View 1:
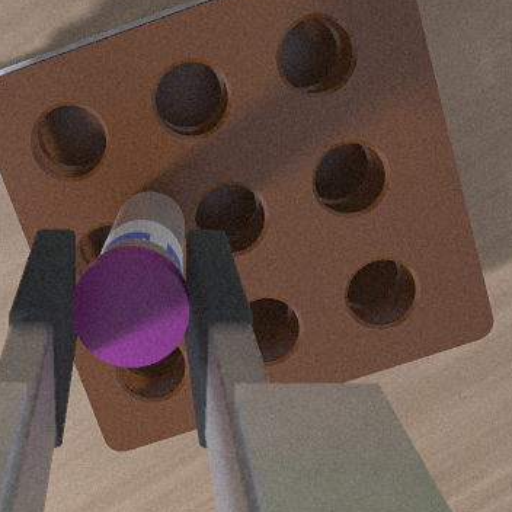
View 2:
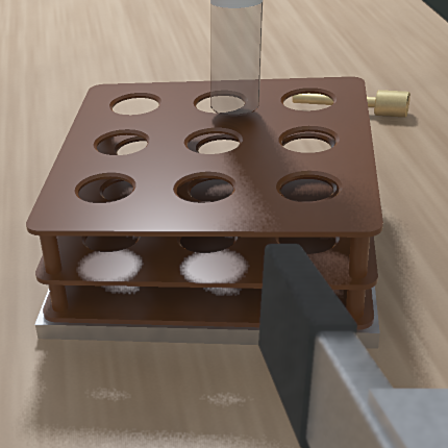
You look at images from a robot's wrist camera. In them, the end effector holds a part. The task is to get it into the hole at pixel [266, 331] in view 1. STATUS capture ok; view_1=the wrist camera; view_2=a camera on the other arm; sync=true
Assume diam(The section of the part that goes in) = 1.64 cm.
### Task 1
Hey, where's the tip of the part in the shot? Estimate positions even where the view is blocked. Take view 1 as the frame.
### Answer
(150,224)
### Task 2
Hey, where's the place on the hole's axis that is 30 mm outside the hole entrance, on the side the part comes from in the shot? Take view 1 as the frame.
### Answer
(285,375)
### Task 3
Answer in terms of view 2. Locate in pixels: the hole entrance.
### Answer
(121,142)
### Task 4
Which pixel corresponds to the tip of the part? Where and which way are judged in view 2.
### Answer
(234,107)
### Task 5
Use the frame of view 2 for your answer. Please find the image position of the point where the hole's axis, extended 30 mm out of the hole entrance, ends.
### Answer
(112,53)
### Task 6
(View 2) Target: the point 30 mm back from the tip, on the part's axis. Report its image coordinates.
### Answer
(236,16)
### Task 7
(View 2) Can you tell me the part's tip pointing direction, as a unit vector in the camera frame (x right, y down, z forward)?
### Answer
[0.06, 0.83, 0.56]
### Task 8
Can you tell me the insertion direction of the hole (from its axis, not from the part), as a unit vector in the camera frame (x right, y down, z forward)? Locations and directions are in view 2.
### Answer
[0.10, 0.79, 0.60]
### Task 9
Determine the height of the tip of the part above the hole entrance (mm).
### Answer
2.7 mm
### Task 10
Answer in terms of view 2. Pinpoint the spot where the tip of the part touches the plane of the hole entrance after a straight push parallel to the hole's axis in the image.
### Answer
(234,115)
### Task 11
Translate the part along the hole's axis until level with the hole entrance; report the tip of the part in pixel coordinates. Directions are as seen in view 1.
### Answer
(150,222)
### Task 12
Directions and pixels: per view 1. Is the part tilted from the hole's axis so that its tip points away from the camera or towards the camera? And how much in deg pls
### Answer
away, 1.8 degrees
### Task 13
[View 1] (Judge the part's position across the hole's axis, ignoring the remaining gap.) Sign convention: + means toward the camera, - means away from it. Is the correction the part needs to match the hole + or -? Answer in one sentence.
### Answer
The correction is -.
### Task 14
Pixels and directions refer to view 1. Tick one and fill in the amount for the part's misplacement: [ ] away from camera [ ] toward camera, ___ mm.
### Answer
Toward camera, 35.3 mm
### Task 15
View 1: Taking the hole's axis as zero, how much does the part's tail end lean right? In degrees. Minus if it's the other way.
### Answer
-3.6
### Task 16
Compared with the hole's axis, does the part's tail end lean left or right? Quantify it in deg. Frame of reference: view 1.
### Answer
left, 3.6 degrees
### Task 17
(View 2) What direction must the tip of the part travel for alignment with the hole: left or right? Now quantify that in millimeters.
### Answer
left, 38.1 mm
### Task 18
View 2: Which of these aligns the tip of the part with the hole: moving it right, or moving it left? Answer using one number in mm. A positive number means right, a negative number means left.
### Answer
-38.1
